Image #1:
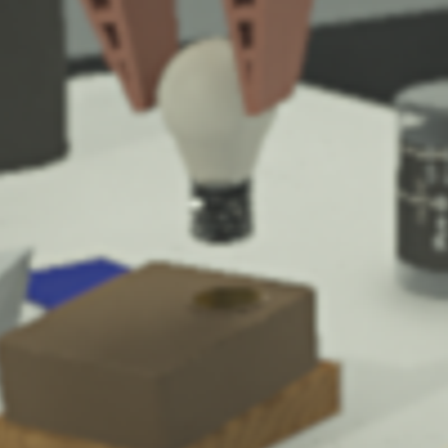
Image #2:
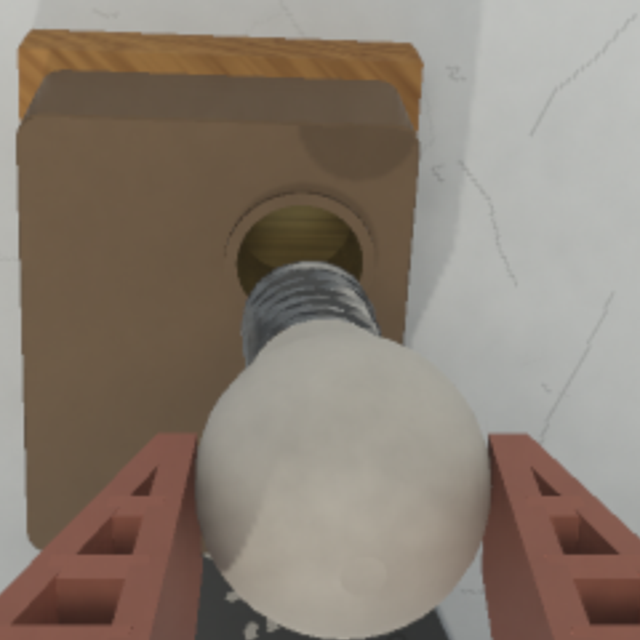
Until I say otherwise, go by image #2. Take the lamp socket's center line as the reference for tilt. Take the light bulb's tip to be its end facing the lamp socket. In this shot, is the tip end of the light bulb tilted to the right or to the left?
It's tilted to the left.

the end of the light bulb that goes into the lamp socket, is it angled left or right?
left
